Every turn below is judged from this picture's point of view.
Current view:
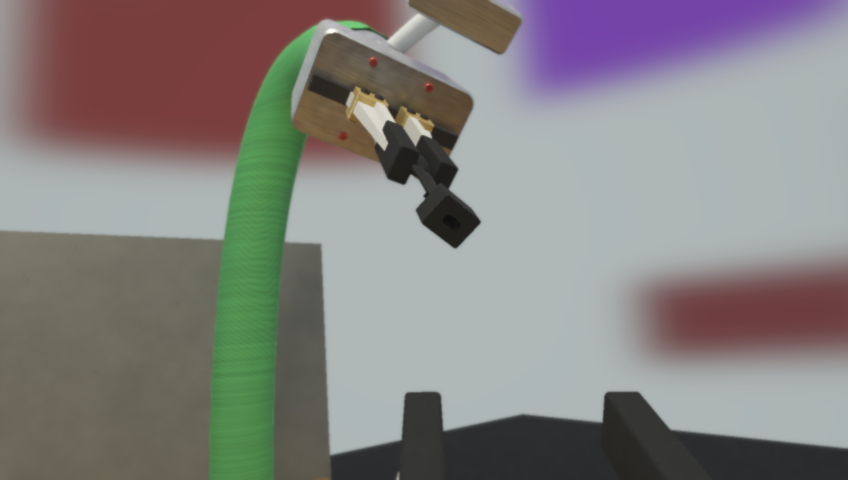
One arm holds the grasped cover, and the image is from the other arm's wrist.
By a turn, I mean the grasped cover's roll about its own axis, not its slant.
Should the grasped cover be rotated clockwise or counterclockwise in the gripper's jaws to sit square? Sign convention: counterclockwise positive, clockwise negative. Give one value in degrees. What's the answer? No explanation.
17
